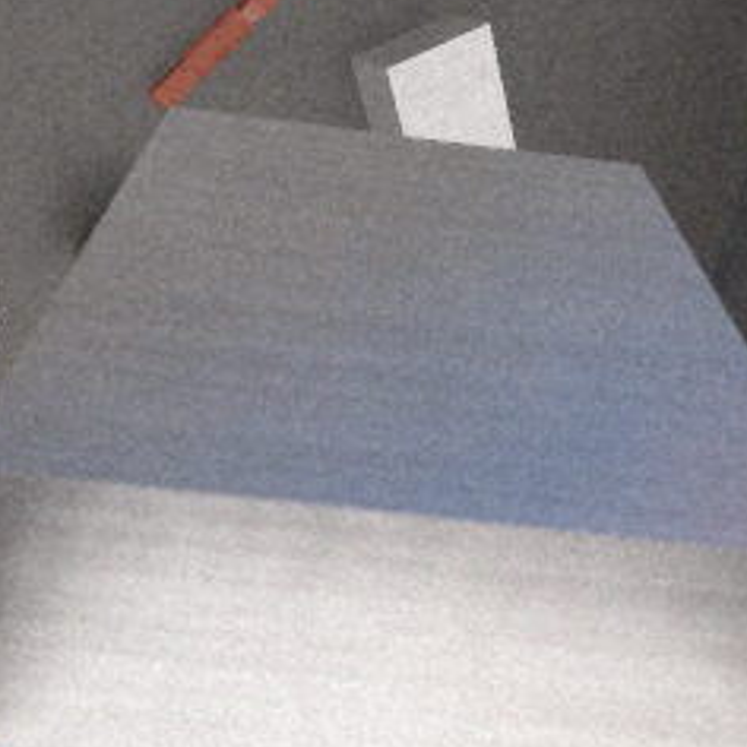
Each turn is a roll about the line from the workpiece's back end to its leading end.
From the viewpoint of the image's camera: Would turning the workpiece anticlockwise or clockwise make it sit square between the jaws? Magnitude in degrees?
7.5° anticlockwise
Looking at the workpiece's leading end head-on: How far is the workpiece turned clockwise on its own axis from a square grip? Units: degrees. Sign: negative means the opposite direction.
-7.5
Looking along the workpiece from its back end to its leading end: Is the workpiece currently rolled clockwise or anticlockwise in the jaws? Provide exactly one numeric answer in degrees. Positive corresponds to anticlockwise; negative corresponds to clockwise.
-7.5
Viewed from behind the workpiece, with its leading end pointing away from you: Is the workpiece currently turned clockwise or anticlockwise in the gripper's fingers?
Clockwise
